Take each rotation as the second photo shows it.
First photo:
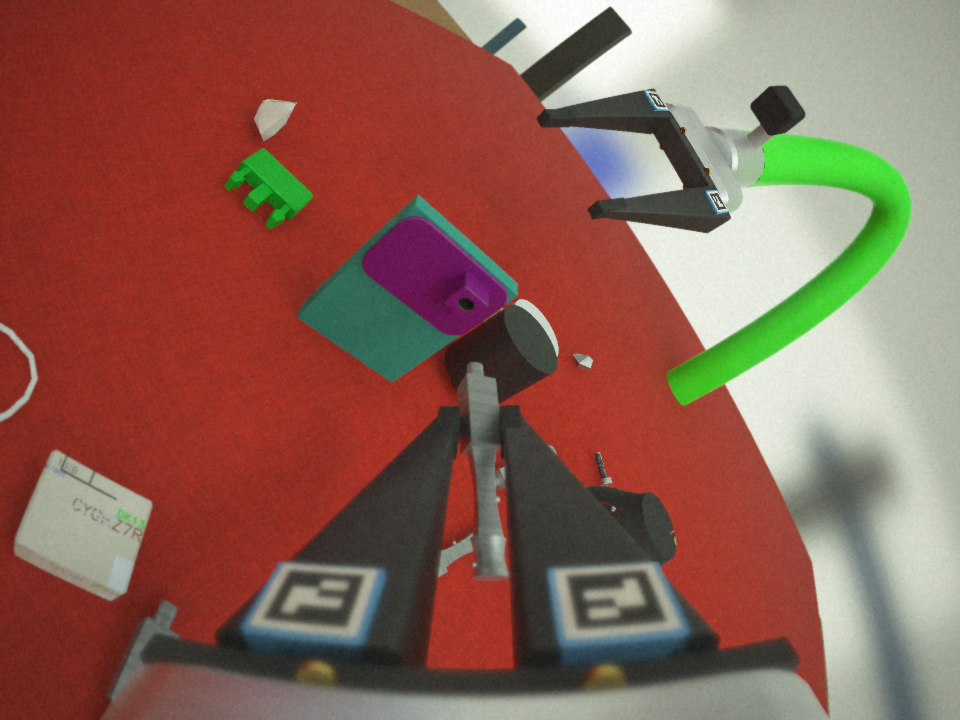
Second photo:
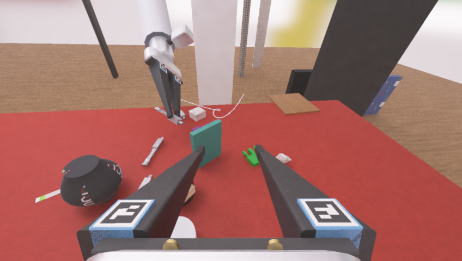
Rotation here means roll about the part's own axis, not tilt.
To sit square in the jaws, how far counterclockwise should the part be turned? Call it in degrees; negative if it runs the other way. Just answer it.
-24
